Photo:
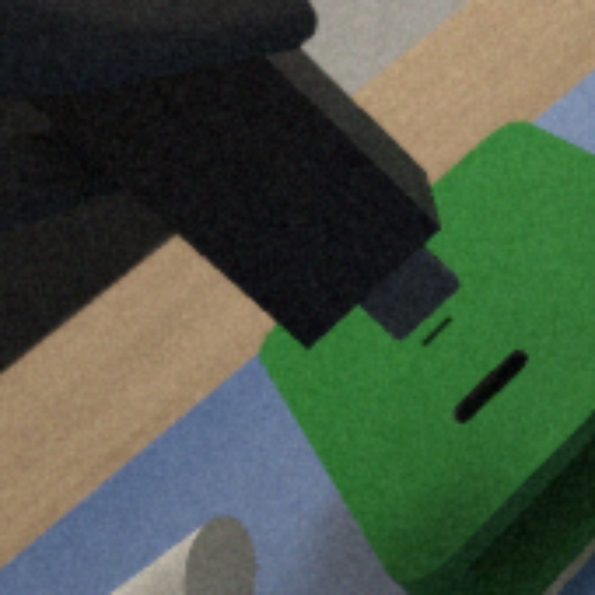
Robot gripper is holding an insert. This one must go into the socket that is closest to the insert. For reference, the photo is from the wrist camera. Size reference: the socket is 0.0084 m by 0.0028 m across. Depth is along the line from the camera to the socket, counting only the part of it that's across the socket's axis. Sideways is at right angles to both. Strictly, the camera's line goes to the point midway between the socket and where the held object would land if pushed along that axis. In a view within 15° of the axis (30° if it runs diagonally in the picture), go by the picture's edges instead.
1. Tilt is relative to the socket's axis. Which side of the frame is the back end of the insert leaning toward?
Left

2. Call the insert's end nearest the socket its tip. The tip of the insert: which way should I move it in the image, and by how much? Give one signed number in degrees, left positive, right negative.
6°

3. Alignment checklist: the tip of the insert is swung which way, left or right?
right

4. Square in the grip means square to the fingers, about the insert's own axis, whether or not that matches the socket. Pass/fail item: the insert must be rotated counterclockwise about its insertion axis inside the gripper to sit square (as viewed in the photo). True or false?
False

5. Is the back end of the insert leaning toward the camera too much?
No

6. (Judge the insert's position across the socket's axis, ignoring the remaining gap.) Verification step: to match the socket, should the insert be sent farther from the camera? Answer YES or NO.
YES

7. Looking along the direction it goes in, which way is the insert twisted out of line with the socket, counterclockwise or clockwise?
It's twisted 14° clockwise out of line.
